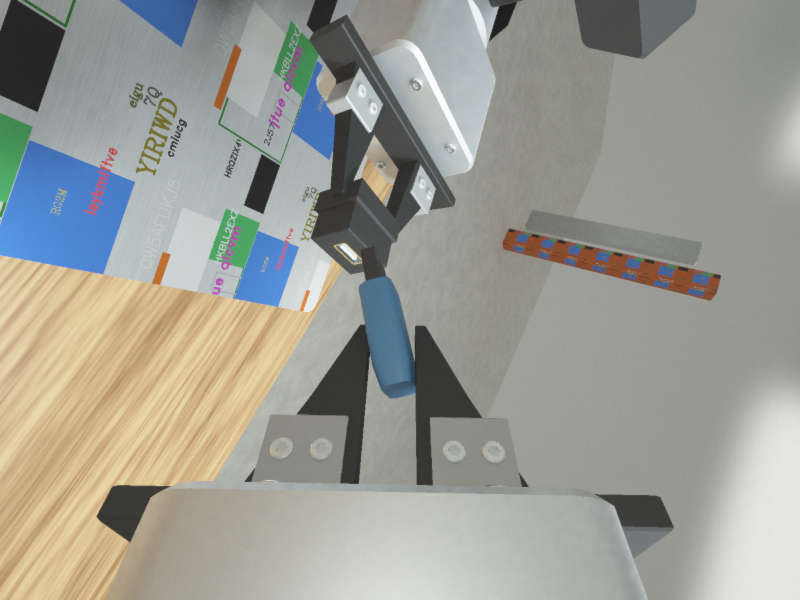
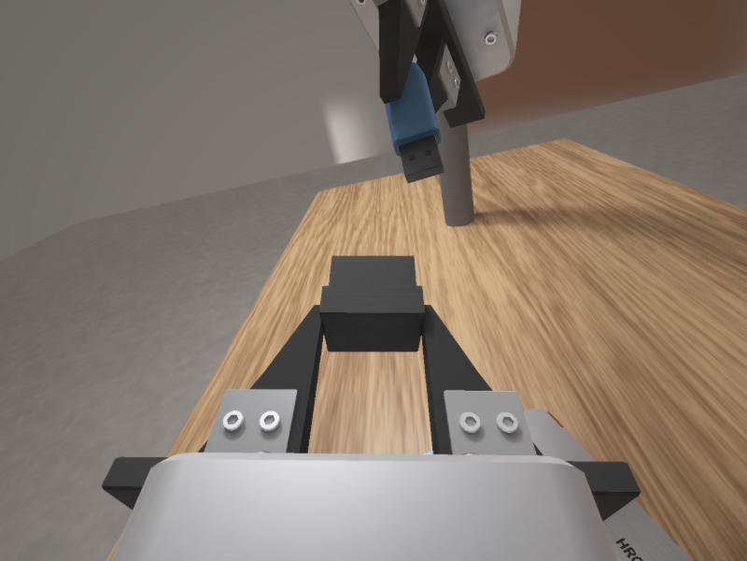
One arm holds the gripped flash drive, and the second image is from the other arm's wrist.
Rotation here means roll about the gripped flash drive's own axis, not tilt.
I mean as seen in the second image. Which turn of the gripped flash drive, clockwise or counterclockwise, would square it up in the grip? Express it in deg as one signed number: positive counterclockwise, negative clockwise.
13
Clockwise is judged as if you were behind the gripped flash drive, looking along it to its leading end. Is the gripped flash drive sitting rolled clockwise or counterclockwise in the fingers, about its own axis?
Counterclockwise
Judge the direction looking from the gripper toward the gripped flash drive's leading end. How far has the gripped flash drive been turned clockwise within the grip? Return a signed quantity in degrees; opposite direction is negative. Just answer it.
-13
